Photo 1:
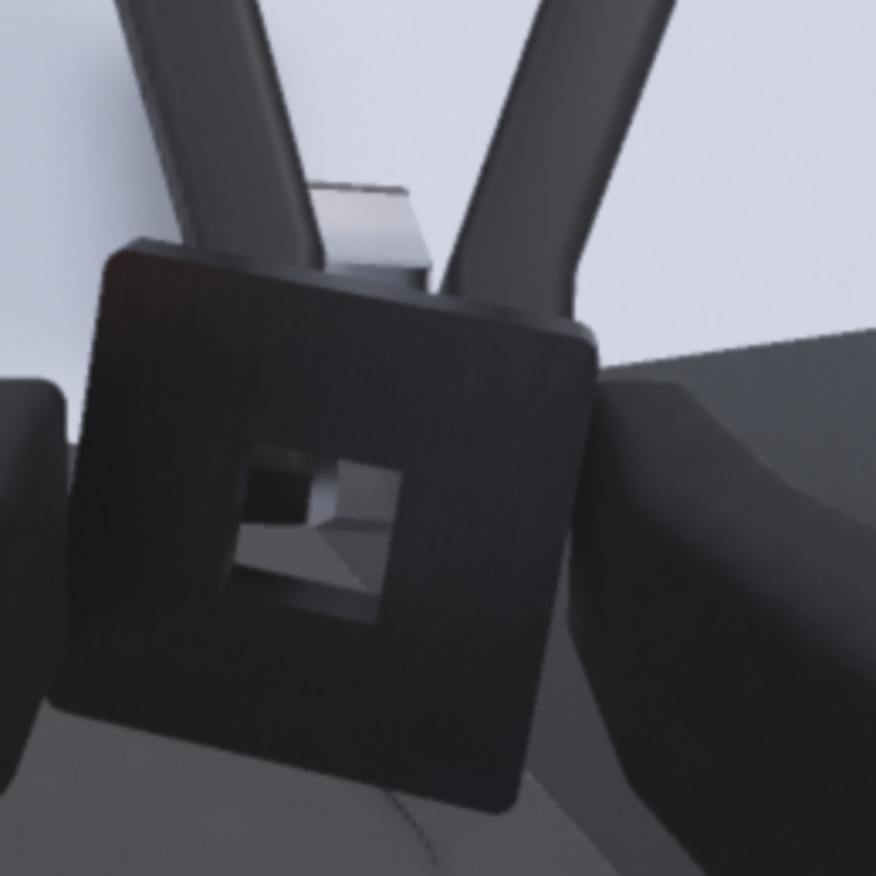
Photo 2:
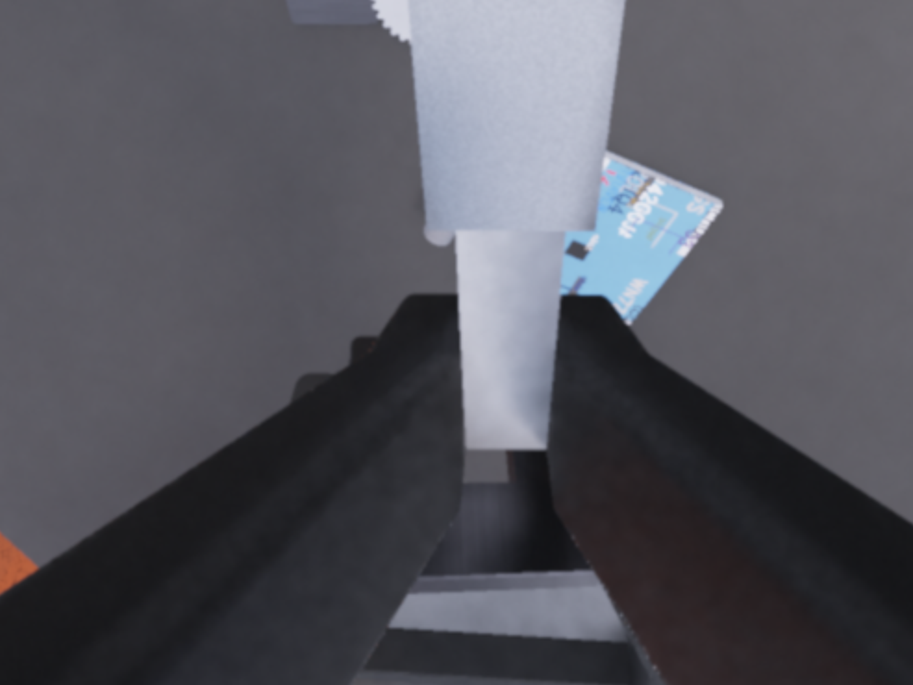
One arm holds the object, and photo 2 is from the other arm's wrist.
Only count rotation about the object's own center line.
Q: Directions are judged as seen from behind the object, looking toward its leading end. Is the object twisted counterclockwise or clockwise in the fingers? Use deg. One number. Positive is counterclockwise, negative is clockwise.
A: -8.5

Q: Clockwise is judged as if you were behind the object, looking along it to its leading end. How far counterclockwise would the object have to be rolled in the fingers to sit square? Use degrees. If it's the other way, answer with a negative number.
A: 8.5
